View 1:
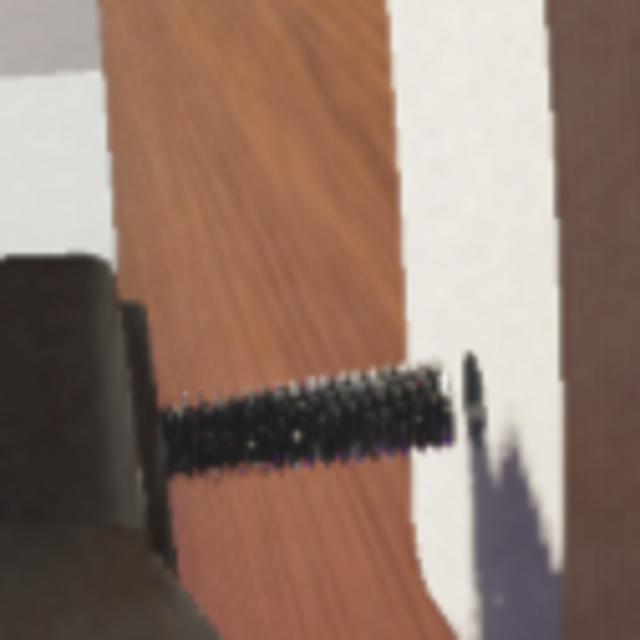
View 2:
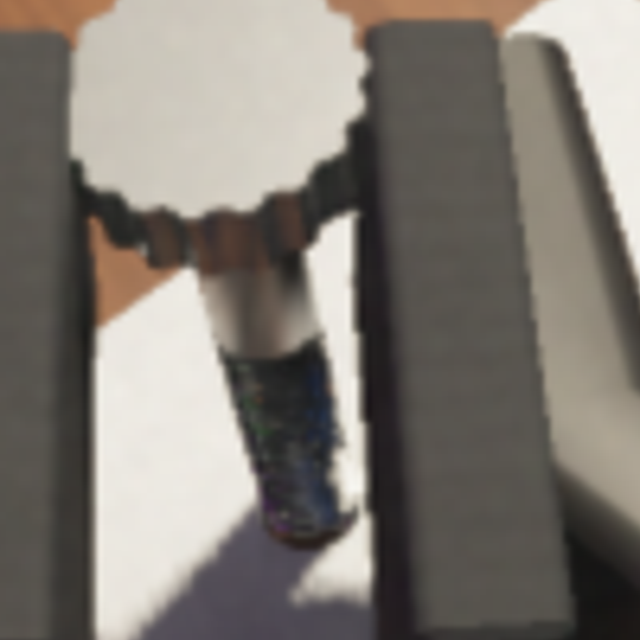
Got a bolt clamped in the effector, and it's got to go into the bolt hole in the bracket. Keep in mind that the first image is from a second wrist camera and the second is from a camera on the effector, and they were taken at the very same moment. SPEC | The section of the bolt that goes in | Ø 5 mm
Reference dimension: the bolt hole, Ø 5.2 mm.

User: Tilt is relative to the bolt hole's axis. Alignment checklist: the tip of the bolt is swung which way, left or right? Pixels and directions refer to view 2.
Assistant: right
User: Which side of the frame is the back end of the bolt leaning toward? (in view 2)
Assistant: Left
